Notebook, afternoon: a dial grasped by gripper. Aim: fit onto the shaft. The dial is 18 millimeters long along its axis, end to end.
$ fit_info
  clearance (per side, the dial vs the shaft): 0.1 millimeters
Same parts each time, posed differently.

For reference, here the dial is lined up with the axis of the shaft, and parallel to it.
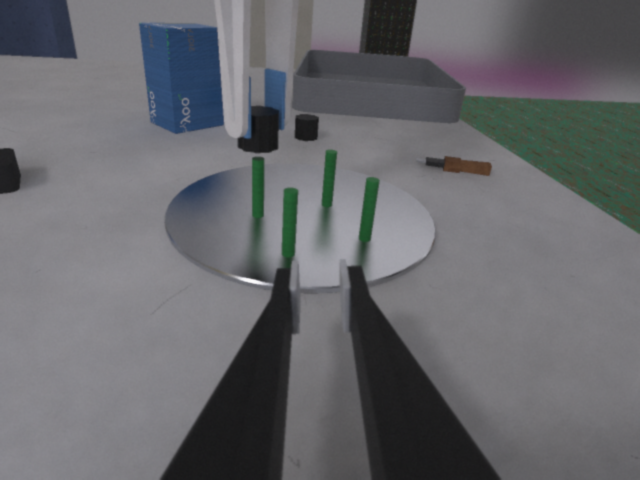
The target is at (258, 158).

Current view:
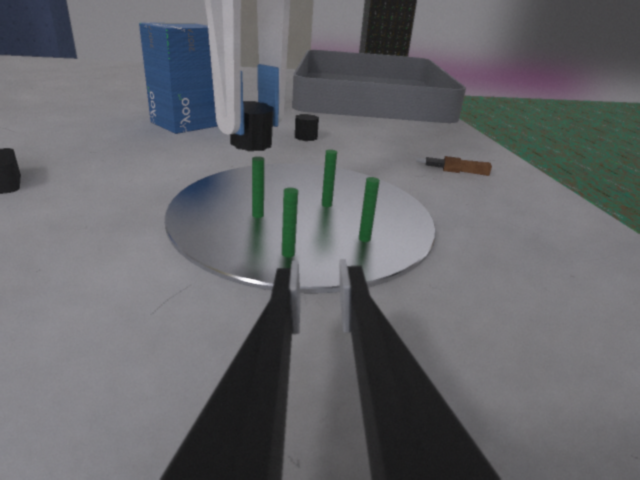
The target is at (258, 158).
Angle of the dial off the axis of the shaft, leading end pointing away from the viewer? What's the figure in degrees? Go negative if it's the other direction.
4
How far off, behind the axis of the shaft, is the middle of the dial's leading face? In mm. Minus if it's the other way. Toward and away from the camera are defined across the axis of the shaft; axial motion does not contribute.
-2.8
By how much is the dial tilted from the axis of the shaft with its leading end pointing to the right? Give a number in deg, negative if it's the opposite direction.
-2
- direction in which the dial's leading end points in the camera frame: [-0.10, 0.84, 0.54]

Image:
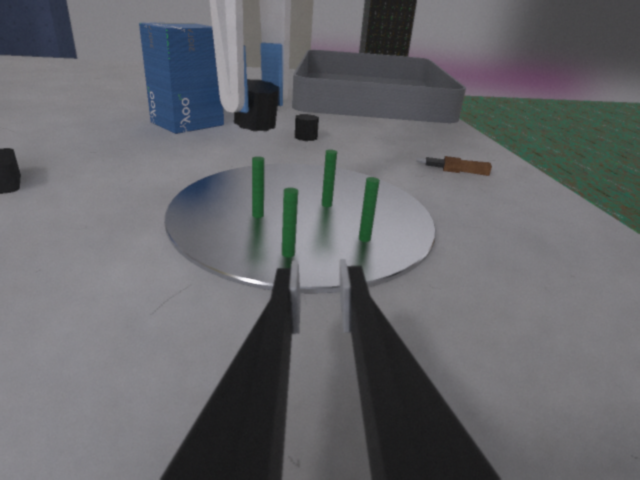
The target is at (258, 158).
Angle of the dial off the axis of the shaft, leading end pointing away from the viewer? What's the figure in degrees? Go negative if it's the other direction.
6
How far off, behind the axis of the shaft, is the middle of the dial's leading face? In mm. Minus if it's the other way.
-1.4
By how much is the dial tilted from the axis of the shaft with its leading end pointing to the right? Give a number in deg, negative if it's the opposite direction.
-4
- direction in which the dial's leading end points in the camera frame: [-0.15, 0.81, 0.57]

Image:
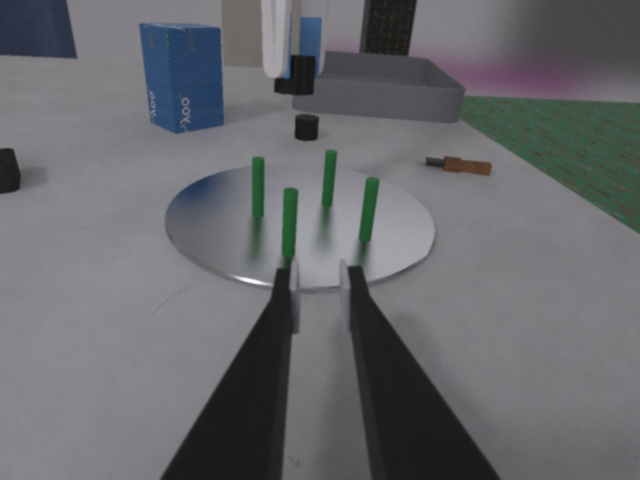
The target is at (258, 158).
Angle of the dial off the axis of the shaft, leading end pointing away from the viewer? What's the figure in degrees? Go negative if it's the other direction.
-5
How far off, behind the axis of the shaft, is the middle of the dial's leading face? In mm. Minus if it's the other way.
16.6
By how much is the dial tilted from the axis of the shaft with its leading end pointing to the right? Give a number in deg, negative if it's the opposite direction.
0
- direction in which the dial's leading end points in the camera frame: [-0.06, 0.91, 0.41]
